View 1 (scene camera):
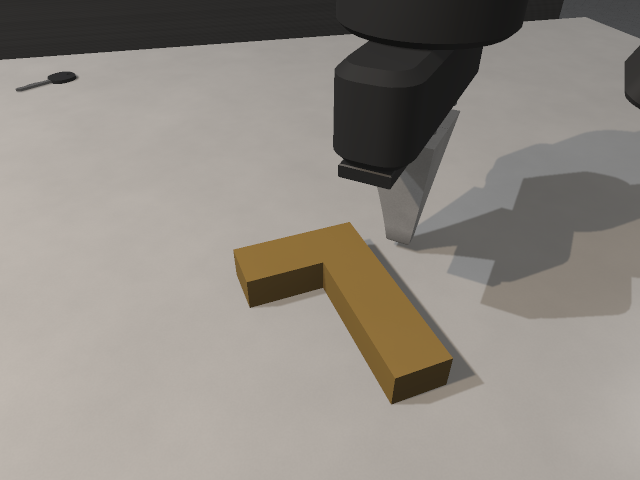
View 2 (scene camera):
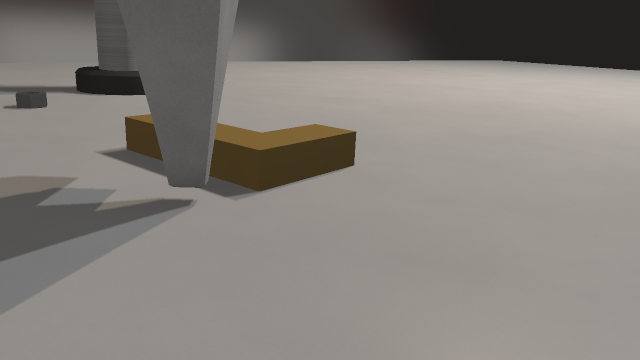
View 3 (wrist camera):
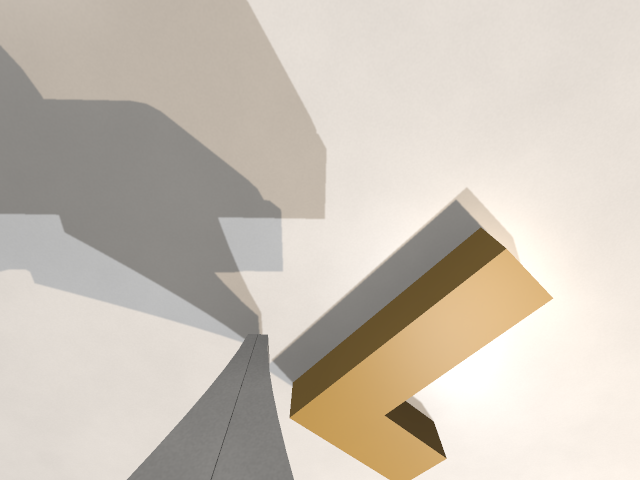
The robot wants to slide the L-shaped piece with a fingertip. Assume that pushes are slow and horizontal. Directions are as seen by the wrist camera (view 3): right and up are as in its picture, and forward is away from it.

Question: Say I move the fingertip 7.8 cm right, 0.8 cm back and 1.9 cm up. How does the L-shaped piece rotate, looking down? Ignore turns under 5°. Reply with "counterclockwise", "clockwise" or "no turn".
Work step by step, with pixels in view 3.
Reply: The push goes from [259, 345] to [472, 300].
In view 3, it goes mostly right.
The center of mass is at [398, 373]. Projected to the push's height, it's at [397, 368].
The push's line passes above the center of mass.
Pushing right, above the center of mass, turns it clockwise.
Answer: clockwise
